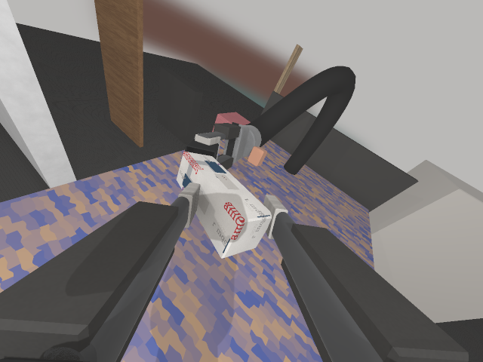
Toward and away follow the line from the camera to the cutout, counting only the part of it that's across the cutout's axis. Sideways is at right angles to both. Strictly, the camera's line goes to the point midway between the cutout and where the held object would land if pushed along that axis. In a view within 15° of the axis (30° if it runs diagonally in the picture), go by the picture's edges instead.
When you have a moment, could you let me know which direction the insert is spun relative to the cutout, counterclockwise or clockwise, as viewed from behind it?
Clockwise
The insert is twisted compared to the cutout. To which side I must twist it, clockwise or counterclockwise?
Counterclockwise
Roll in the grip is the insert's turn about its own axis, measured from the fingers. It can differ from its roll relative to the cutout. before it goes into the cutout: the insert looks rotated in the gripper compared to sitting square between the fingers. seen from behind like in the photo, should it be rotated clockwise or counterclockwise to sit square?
counterclockwise
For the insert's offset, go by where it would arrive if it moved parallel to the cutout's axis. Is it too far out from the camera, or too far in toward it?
Too far in toward the camera, 3.0 mm.
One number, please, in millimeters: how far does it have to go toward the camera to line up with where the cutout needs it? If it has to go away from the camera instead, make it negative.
-3.0 mm
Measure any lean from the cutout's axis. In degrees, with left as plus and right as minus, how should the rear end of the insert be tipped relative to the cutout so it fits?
+32°
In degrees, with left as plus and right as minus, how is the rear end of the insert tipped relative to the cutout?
-32°
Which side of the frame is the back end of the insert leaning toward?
Right
